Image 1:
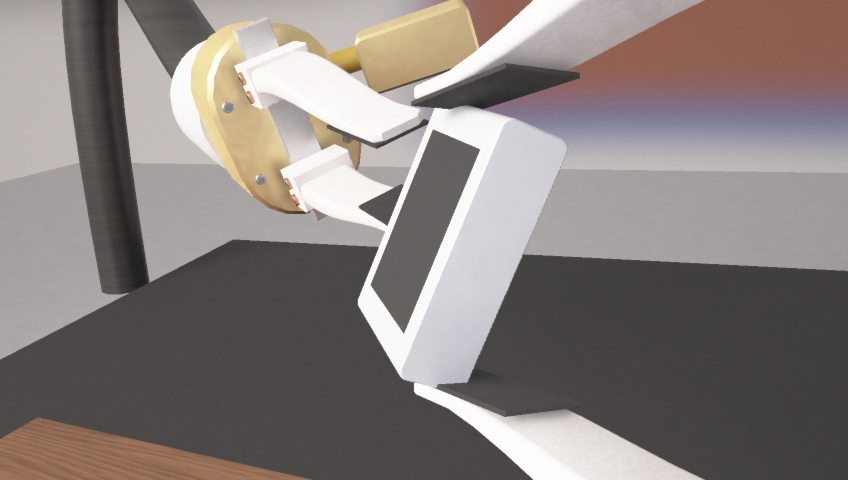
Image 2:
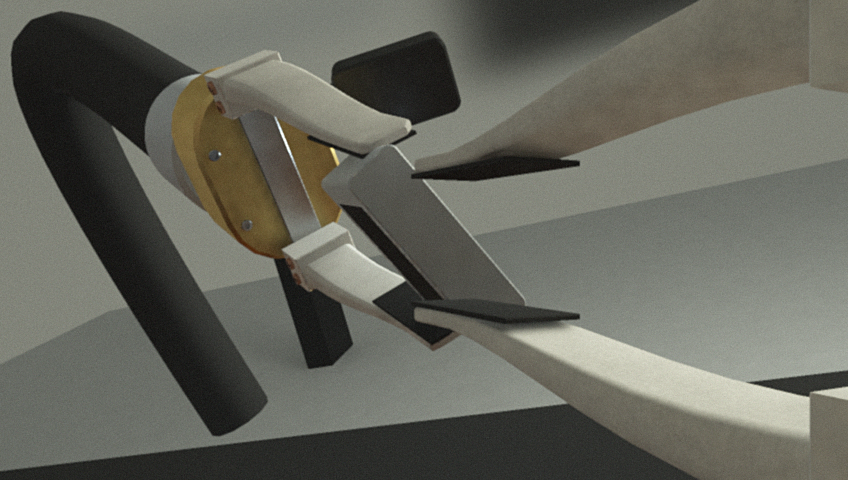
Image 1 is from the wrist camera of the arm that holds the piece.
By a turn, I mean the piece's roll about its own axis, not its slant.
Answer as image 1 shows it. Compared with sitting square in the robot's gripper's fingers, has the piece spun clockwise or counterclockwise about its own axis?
clockwise
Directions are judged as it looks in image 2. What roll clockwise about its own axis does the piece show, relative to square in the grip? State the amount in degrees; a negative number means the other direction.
-18
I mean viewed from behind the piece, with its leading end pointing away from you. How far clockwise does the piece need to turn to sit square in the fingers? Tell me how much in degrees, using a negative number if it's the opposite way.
-18
